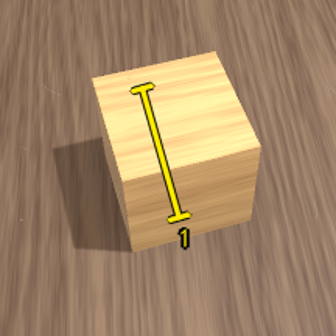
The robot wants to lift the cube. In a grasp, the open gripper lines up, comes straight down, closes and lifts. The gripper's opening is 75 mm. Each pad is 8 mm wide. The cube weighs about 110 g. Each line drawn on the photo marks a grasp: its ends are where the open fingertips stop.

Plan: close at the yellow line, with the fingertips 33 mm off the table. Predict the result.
It's held firmly, and lifts cleanly.
